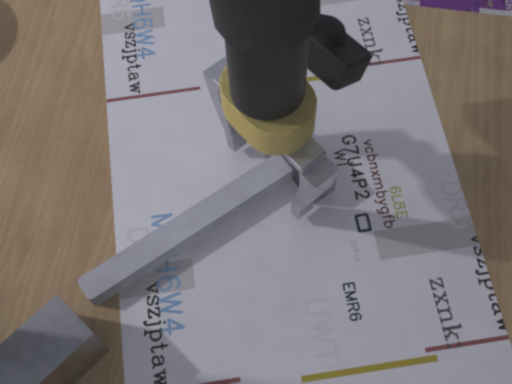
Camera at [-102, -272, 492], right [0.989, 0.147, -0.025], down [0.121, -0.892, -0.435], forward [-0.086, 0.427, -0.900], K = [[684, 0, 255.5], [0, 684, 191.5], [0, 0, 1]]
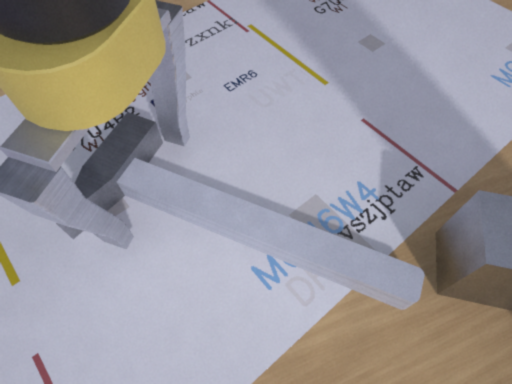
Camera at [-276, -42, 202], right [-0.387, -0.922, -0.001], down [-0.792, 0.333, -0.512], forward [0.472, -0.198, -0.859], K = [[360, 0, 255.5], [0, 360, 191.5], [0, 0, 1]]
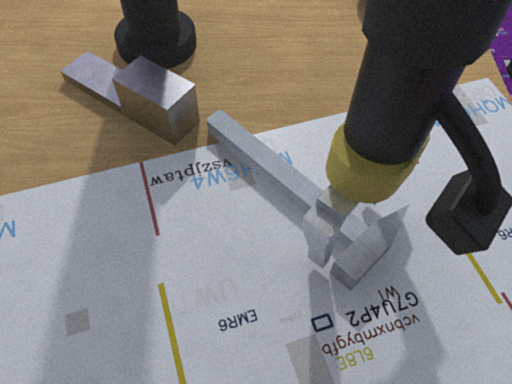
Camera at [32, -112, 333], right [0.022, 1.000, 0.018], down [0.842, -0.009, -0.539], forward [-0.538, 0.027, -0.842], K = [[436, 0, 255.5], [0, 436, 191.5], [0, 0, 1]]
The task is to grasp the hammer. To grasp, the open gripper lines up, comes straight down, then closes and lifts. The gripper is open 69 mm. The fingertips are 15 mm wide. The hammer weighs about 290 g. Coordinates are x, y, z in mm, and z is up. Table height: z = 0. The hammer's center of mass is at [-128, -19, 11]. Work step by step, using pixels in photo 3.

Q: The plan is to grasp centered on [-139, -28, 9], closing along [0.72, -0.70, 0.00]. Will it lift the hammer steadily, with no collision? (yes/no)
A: Open fingertips: [318, 254] and [367, 202]
Their height above the table: 9 mm
Way in: clear.
The fingers overlap it by 7 mm from their tips.
Width at the pads: 19 mm
Once gripped, the pads press on it head-on.
Weight: about 290 g
Center of mass: [357, 238], 15 mm horizontally from the middle of where it's gripped
The pads can hold that.
Answer: yes
